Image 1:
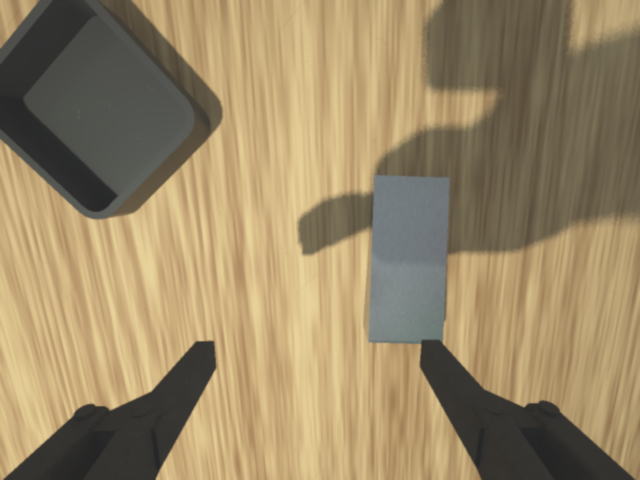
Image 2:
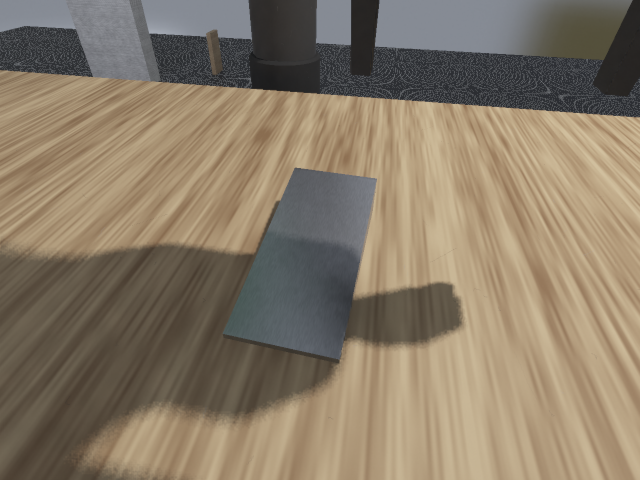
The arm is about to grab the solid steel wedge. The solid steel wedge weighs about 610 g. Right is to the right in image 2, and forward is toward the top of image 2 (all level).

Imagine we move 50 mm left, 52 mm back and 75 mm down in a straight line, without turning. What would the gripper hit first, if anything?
Nothing
